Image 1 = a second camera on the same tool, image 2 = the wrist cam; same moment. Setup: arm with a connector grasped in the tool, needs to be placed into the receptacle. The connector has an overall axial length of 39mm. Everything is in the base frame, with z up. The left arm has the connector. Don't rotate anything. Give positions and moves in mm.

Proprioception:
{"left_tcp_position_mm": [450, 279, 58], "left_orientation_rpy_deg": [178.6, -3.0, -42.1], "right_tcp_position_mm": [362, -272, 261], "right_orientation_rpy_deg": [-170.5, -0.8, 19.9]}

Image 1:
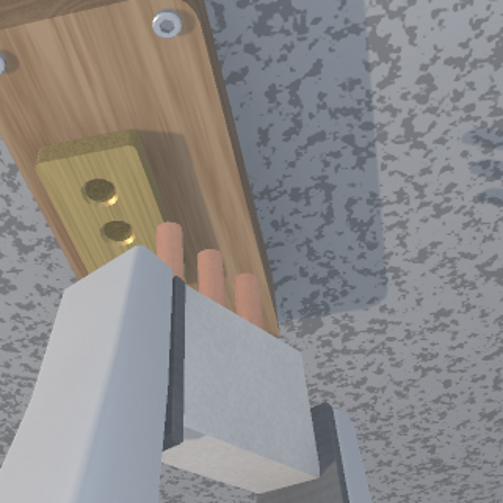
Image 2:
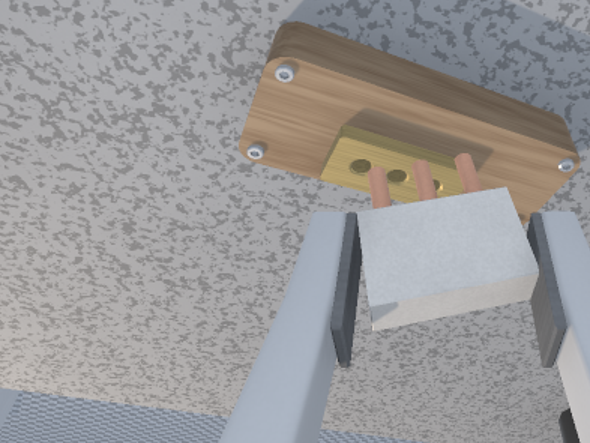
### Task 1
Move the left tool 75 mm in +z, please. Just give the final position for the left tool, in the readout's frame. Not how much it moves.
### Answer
[450, 279, 133]

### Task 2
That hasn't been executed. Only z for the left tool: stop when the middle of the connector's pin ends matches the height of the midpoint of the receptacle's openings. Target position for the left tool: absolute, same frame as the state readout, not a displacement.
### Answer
[450, 279, 45]
